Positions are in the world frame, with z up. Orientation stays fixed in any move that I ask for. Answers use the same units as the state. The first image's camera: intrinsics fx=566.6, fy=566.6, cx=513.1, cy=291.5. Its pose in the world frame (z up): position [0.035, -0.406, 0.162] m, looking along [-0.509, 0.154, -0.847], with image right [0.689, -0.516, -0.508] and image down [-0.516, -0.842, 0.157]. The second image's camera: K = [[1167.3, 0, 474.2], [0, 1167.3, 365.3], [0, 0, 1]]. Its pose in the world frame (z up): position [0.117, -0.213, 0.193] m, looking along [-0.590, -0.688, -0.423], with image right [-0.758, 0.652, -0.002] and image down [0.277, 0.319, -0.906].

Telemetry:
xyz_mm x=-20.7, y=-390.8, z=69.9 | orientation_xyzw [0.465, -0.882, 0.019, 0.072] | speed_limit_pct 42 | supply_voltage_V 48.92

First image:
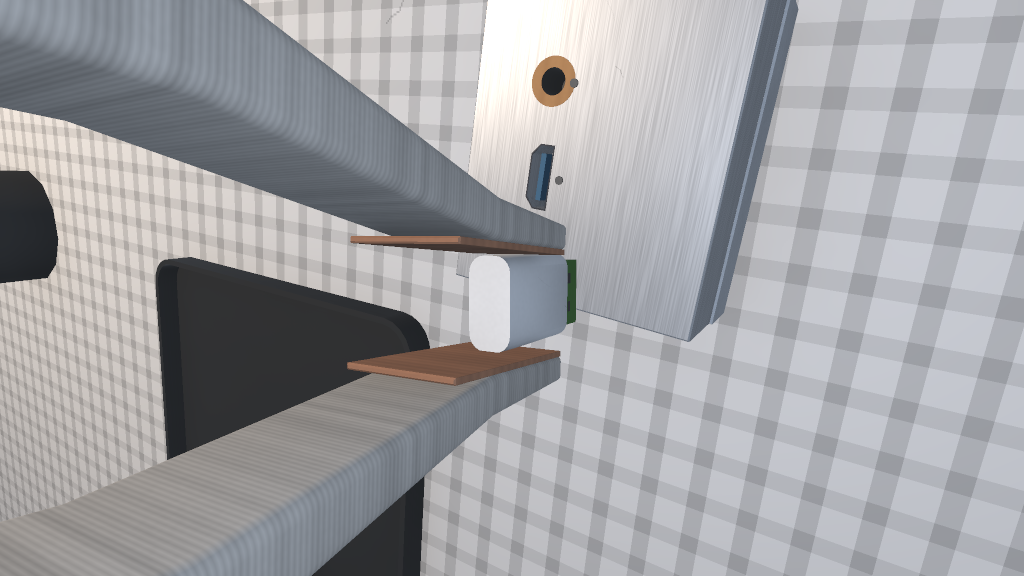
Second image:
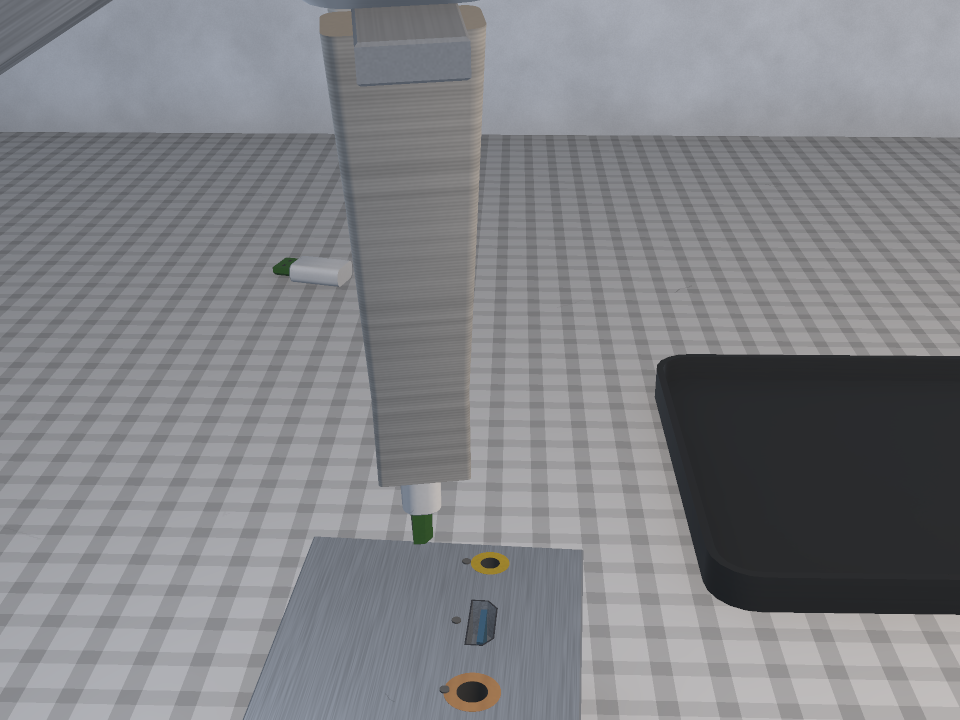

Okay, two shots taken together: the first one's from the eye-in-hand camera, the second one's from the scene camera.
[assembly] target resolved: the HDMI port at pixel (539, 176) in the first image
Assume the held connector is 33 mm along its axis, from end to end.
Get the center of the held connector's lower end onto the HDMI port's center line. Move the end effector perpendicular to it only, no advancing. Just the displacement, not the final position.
x=5.7, y=27.5, z=0.0
